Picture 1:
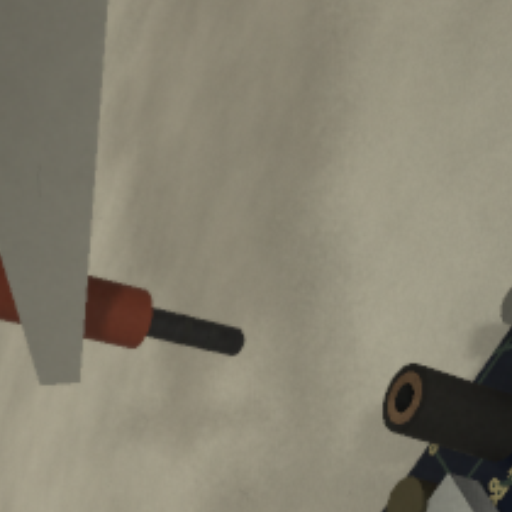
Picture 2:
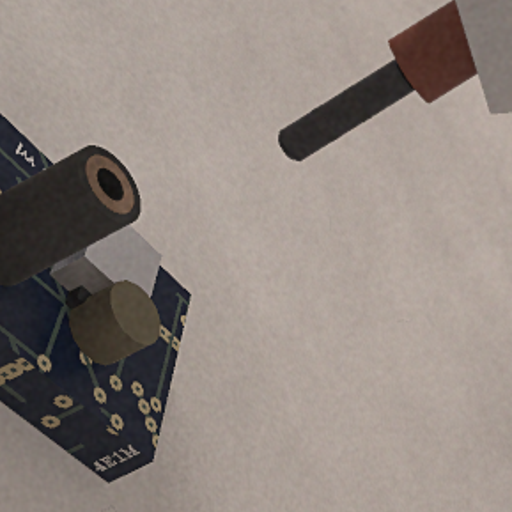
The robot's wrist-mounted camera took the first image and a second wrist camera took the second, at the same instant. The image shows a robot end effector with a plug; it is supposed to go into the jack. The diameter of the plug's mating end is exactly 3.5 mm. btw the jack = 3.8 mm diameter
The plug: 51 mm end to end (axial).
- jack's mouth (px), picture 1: (404, 398)
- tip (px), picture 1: (238, 343)
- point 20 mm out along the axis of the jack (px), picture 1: (262, 354)
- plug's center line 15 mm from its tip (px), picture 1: (130, 317)
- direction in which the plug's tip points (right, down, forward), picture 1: [0.89, 0.14, 0.44]
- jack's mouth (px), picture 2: (110, 184)
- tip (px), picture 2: (285, 148)
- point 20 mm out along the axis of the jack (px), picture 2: (273, 96)
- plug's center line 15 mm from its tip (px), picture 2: (418, 66)
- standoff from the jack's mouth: 20.3 mm
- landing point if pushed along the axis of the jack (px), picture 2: (114, 240)
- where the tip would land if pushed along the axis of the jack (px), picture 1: (376, 386)
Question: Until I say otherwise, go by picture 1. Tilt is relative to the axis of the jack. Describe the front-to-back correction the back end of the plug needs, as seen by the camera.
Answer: Leaning away from the camera
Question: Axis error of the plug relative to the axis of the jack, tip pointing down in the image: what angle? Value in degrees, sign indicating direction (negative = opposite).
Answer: -3
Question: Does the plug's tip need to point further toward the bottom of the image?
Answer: Yes
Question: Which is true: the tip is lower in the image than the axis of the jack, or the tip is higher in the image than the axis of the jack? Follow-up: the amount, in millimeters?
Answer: higher, 0.4 mm
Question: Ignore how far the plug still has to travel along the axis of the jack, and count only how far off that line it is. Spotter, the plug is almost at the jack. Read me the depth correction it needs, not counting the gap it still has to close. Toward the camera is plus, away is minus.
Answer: +6.9 mm
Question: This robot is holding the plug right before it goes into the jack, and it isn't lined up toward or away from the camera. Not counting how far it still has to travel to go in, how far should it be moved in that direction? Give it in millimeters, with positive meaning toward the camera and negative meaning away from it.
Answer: +6.9 mm
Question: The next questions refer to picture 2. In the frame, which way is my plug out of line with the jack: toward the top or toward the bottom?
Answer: bottom
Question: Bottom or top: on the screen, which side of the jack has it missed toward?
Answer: bottom
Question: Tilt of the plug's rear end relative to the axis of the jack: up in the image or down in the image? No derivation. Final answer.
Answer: up
